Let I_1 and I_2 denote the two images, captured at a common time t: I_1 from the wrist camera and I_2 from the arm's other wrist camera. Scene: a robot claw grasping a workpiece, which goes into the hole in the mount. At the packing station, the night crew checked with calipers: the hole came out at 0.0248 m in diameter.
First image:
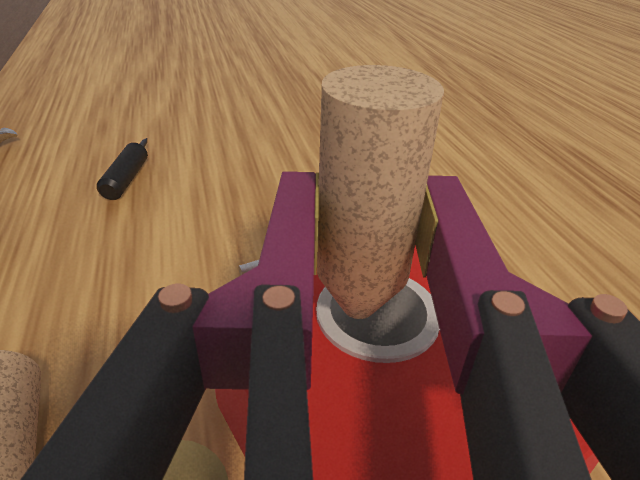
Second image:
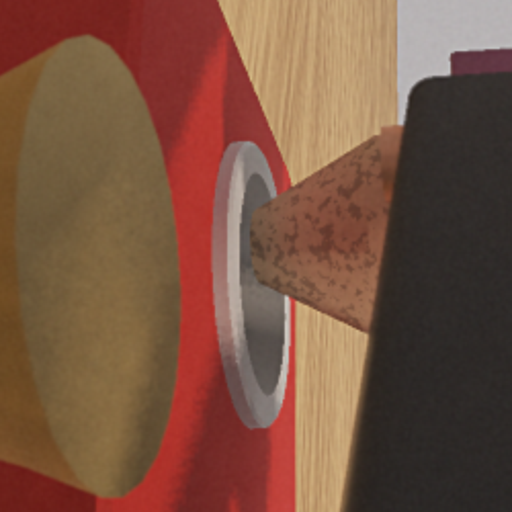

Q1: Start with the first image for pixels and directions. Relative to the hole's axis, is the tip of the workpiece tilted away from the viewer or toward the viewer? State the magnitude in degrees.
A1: Away, 1°
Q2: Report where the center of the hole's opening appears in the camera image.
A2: (378, 308)
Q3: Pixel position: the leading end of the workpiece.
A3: (358, 307)
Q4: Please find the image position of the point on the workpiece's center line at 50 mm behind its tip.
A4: (378, 125)
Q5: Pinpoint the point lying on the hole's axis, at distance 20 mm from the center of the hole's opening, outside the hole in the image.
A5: (387, 246)
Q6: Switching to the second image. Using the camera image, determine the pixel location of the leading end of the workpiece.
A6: (258, 246)
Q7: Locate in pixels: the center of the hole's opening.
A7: (264, 284)
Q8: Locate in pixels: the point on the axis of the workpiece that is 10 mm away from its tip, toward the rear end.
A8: (350, 241)
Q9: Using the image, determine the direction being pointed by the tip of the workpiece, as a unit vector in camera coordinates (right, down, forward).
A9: [-1.00, 0.05, 0.05]
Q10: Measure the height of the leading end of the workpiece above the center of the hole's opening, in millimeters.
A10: 0 mm
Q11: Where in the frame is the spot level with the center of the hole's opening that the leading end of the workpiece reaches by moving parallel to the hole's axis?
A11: (256, 246)
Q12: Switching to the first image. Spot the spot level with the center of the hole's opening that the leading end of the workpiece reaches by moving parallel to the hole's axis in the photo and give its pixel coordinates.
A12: (358, 307)
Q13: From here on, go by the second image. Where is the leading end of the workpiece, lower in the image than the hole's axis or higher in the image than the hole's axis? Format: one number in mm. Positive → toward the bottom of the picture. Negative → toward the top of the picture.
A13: -4
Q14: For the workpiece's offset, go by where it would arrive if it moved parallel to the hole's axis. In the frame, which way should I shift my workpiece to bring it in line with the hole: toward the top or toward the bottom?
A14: bottom
